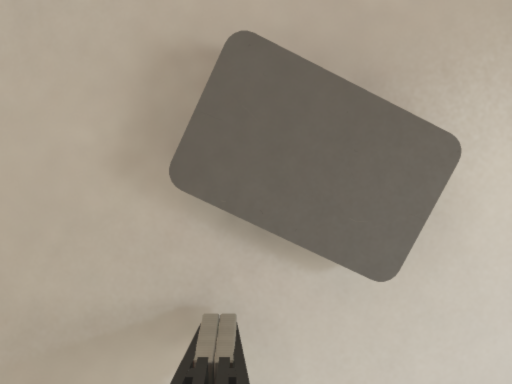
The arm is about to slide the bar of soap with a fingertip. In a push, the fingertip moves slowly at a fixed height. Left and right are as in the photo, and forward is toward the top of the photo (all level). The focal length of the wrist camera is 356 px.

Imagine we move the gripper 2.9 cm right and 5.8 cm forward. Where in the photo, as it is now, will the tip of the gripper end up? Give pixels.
(301, 177)

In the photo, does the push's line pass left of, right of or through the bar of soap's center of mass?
Through it

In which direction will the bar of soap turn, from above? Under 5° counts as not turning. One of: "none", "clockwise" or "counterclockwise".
none
